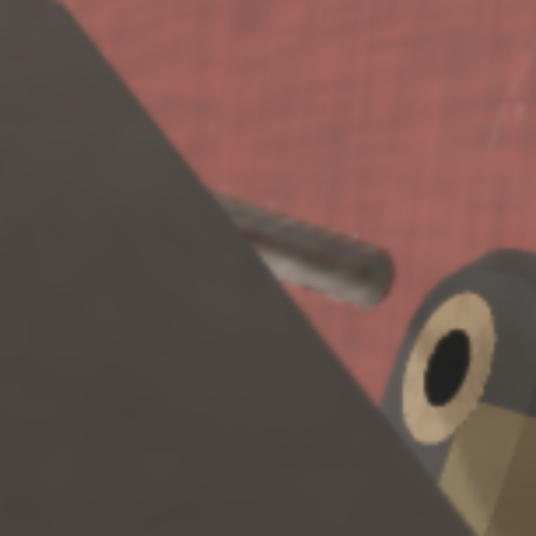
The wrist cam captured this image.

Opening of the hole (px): (447, 367)
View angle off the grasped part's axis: 67°
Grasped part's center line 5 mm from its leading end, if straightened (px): (313, 255)
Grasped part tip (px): (384, 281)
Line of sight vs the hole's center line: 61°
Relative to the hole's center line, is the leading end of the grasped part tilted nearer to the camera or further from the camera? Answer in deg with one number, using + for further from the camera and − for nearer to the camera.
-4
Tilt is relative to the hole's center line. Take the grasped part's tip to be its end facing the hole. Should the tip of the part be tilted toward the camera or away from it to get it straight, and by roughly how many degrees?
Away from the camera, 4°
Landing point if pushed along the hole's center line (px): (400, 287)
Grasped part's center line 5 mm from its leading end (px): (310, 257)
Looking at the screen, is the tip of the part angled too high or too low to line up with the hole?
Too high
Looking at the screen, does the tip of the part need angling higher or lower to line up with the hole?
Lower
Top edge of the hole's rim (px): (461, 329)
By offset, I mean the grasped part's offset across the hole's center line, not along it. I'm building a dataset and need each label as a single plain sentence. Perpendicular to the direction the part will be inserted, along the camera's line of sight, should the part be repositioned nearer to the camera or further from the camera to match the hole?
It should be repositioned nearer to the camera.
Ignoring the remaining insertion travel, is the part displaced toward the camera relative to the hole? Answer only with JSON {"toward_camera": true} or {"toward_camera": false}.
{"toward_camera": false}
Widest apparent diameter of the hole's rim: 82 px
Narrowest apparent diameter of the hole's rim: 42 px
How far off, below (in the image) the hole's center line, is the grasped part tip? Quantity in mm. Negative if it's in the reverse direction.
-3.5
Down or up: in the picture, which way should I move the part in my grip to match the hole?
down
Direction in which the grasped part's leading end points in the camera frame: [0.94, 0.31, 0.17]
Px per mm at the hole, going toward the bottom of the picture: 17.4
